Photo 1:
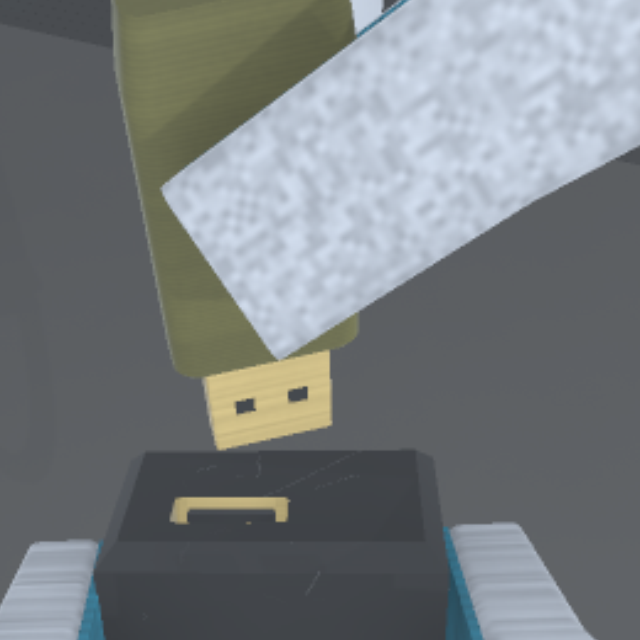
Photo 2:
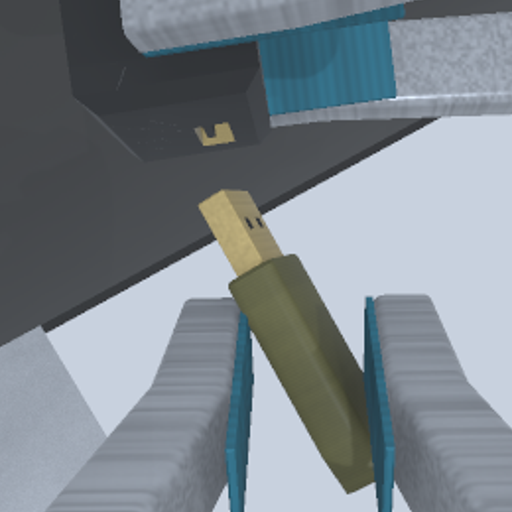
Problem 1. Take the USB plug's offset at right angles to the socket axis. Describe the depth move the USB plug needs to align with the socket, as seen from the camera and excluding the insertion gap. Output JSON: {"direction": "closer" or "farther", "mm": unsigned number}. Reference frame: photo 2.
{"direction": "farther", "mm": 4.8}

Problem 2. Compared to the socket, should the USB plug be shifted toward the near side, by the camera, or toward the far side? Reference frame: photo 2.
Toward the far side, 4.8 mm.

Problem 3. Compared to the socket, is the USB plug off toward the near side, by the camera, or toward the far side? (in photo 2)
Toward the near side, 4.8 mm.

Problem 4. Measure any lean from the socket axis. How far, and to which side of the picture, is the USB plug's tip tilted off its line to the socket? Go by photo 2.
20.5° to the left
